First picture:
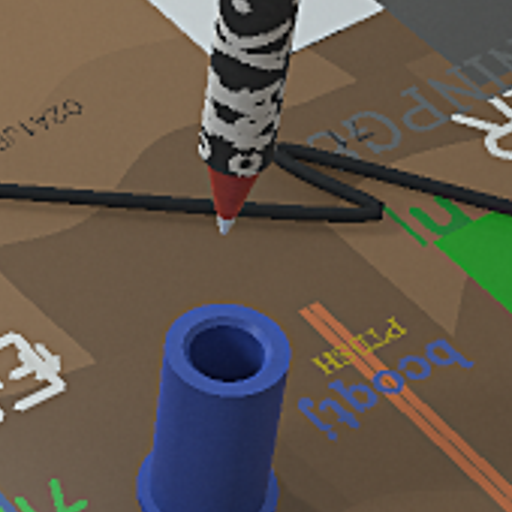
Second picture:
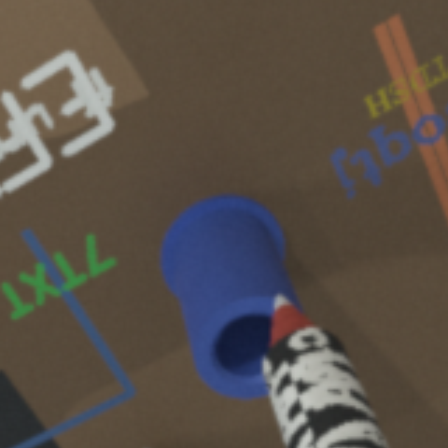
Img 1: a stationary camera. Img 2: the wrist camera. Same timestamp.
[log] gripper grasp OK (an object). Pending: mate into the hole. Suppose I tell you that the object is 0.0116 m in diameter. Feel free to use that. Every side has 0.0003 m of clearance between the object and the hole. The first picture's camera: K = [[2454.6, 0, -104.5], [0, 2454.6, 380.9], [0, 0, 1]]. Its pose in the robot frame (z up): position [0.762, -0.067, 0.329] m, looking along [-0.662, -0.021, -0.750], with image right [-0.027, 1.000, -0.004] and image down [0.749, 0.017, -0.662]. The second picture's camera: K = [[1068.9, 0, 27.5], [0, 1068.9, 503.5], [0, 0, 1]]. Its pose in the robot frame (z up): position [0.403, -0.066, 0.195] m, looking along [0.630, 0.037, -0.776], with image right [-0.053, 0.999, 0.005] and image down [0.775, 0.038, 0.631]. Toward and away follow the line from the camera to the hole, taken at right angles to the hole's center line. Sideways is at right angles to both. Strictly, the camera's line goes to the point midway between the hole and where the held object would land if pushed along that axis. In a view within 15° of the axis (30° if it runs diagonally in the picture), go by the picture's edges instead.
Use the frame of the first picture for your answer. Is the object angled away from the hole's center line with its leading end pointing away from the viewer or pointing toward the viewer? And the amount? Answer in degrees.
1 degree away

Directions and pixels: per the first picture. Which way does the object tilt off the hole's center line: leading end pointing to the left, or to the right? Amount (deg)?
1 degree left

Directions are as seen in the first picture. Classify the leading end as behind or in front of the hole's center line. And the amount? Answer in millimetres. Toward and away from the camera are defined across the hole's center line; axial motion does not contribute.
15.3 mm behind

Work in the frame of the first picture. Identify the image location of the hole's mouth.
(227, 349)

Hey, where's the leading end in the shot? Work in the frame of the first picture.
(224, 232)

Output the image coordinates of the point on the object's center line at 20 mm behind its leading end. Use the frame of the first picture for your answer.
(237, 142)

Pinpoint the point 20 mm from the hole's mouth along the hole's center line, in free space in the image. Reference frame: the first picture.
(240, 262)

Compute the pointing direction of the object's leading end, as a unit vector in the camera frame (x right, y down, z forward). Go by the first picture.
[0.00, 0.65, 0.76]

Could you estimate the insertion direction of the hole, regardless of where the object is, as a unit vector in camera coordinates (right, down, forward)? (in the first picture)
[0.00, 0.66, 0.75]

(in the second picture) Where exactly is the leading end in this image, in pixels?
(279, 298)

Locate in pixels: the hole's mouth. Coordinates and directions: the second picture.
(252, 349)

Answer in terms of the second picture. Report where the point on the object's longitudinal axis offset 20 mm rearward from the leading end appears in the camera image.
(306, 370)

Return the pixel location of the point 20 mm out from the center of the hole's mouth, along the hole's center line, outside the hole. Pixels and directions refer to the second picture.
(274, 415)

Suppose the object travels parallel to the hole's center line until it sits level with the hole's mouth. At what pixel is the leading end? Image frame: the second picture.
(266, 265)

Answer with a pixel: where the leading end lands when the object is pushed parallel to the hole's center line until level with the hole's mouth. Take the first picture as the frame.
(217, 279)
